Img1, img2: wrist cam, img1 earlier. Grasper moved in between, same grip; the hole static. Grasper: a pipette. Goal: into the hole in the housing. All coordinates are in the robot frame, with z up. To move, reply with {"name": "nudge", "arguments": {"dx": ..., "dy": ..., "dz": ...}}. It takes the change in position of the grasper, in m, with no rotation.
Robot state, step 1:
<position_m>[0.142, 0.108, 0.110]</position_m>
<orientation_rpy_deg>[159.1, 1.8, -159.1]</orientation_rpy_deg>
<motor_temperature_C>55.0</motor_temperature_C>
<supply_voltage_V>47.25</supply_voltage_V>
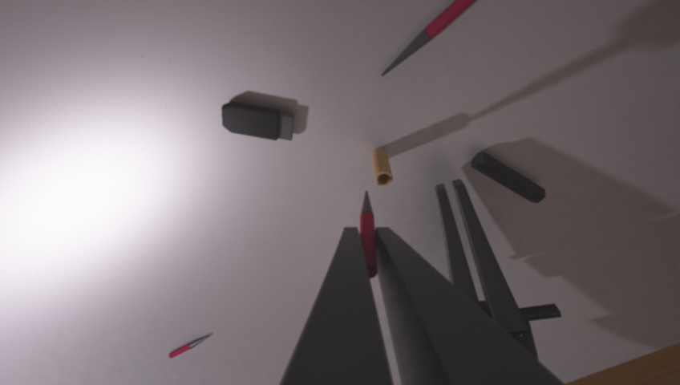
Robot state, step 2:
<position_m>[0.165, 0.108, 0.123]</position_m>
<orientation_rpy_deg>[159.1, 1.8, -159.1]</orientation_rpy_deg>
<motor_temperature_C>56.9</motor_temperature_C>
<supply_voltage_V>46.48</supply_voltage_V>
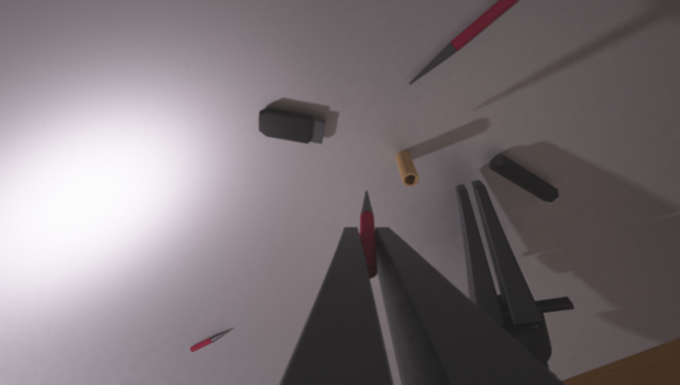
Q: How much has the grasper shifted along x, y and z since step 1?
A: [0.023, 0.000, 0.013]
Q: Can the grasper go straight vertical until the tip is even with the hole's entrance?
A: {"name": "nudge", "arguments": {"dx": 0.000, "dy": 0.000, "dz": -0.016}}
